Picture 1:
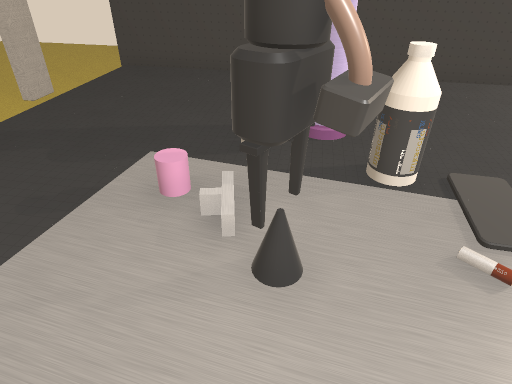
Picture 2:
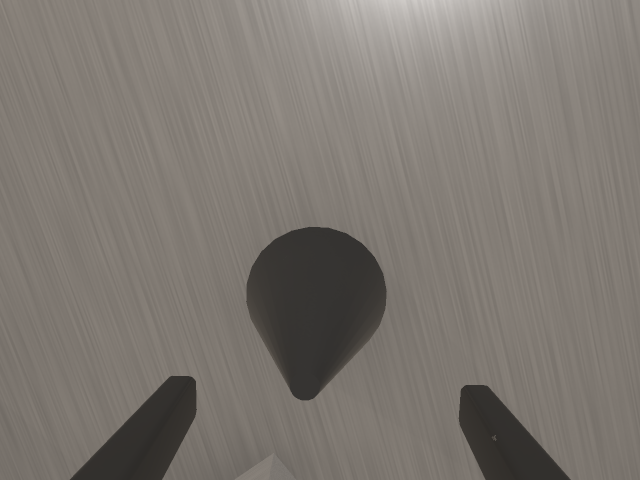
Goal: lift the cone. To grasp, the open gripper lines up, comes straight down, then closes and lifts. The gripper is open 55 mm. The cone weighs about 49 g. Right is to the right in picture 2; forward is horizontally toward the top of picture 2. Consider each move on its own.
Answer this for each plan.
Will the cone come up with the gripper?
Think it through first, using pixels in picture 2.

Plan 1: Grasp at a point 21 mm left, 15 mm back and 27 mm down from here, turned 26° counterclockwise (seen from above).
Open fingertips: (164, 437) and (344, 361)
Their height above the table: 47 mm
Way in: a finger hits the cone at (339, 360).
Answer: No.

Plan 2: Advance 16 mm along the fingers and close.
Open fingertips: (215, 363) and (442, 370)
Their height above the table: 58 mm
Way in: clear.
The fingers overlap it by 11 mm from their tips.
Width at the pads: 13 mm
Once gripped, the pads press on it about 20° from head-on.
Weight: about 49 g
Center of mass: (313, 313), 0 mm horizontally from the middle of where it's gripped
The pads can hold that.
Answer: Yes.

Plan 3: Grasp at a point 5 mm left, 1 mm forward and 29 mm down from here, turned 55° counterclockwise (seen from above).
Open fingertips: (253, 418) and (373, 262)
Their height above the table: 45 mm
Way in: clear.
The fingers overlap it by 24 mm from their tips.
Width at the pads: 21 mm
Once gripped, the pads press on it about 20° from head-on.
Weight: about 49 g
Center of mass: (313, 313), 0 mm horizontally from the middle of where it's gripped
The pads can hold that.
Answer: Yes.
